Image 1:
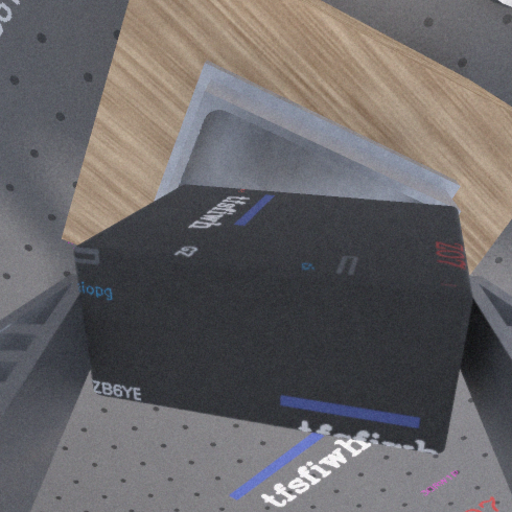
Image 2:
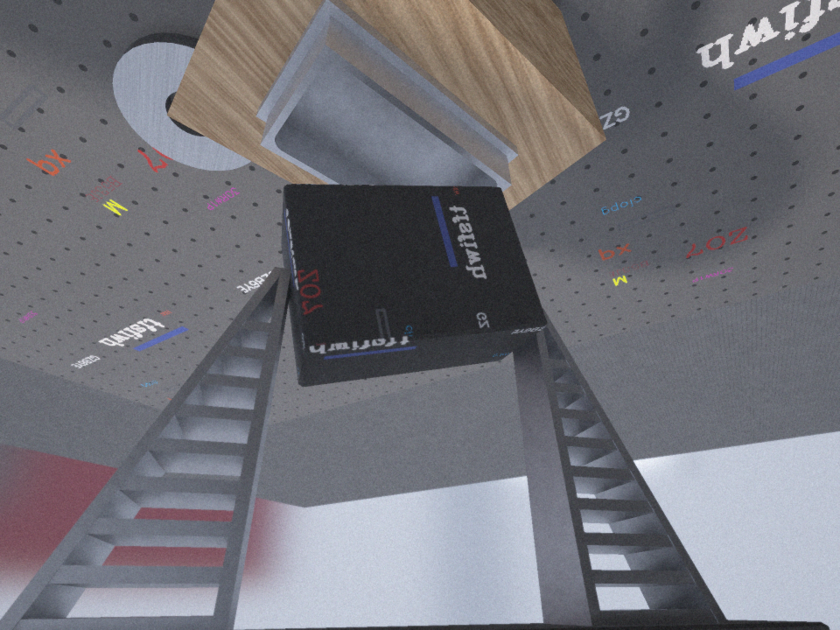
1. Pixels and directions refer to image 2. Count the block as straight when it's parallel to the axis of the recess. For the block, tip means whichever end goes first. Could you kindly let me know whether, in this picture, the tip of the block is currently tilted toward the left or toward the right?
The tip is tilted toward the left.
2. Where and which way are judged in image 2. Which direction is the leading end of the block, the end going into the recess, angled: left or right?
left
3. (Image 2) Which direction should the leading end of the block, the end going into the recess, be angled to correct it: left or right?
right
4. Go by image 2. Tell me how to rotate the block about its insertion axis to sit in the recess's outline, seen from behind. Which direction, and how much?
Clockwise, 25 degrees
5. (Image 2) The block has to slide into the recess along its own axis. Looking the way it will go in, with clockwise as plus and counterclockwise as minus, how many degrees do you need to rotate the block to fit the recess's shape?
+25°
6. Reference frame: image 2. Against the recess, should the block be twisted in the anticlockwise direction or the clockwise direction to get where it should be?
clockwise
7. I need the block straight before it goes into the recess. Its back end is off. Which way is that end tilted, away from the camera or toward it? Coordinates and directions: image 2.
Away from the camera.
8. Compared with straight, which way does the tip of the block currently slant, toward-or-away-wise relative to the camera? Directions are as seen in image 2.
Toward the camera
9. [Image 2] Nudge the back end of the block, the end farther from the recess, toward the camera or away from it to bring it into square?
Toward the camera
